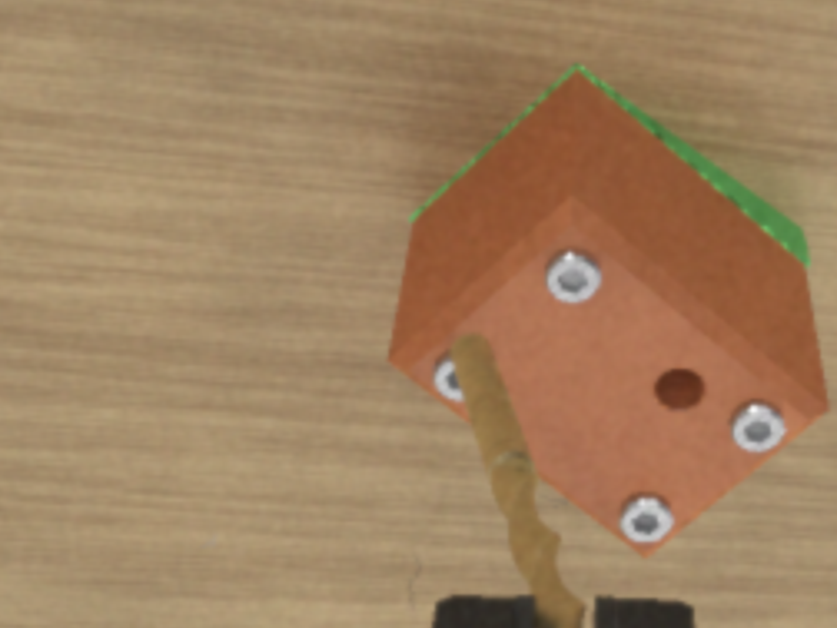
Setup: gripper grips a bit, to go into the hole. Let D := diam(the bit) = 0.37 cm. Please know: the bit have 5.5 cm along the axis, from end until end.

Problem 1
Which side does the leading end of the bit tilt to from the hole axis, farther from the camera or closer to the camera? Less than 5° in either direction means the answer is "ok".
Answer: Farther
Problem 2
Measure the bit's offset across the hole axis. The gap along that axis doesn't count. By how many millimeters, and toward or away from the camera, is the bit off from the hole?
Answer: 17.8 mm toward the camera.
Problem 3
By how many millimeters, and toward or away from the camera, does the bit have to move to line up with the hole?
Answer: 17.8 mm away from the camera.
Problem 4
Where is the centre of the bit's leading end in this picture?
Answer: x=470, y=351
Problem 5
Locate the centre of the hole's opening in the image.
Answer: x=679, y=390
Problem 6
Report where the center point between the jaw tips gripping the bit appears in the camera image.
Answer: x=564, y=617
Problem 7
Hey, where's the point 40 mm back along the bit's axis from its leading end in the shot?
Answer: x=547, y=577
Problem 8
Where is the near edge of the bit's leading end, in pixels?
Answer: x=469, y=331
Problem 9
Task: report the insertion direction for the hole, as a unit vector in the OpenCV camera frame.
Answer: [-0.02, -0.39, 0.92]
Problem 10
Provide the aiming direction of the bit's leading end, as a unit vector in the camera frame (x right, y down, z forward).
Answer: [-0.23, -0.18, 0.96]
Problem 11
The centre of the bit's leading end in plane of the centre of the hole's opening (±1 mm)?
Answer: No
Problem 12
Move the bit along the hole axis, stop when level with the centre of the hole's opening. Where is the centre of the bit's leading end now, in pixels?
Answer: x=483, y=237
